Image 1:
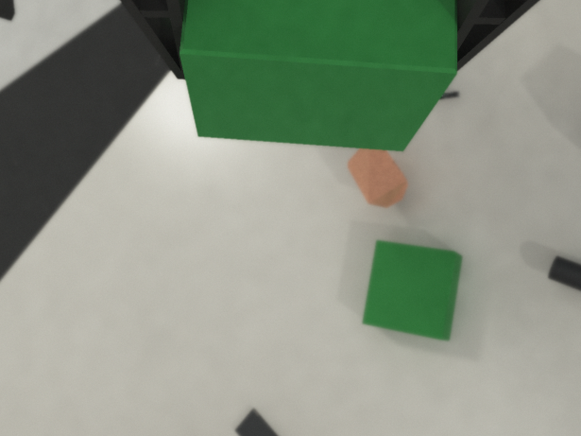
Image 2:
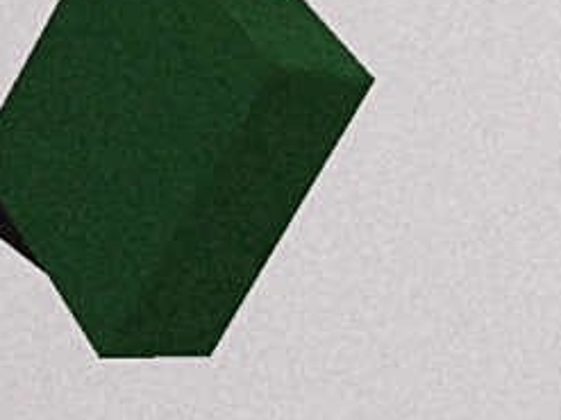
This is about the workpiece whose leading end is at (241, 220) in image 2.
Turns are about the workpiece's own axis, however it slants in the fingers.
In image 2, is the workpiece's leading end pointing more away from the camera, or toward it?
toward

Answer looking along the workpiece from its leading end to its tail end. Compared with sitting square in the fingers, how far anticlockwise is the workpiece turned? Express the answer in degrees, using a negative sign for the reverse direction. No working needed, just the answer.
+3

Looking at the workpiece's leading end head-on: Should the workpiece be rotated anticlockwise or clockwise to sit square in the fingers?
clockwise

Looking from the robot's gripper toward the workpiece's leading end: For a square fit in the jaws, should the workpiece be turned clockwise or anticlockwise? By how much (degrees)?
3° anticlockwise

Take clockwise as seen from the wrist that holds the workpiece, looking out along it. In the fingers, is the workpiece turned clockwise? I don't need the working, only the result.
yes
